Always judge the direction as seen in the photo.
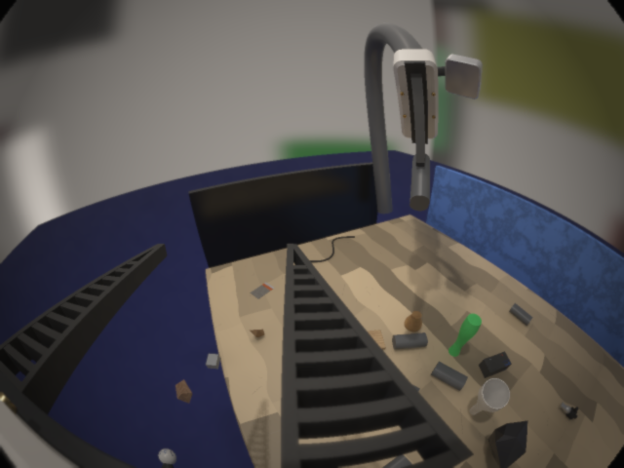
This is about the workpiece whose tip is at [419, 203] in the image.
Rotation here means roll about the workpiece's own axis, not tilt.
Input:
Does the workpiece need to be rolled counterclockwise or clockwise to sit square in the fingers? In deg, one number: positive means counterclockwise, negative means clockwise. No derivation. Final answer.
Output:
+7
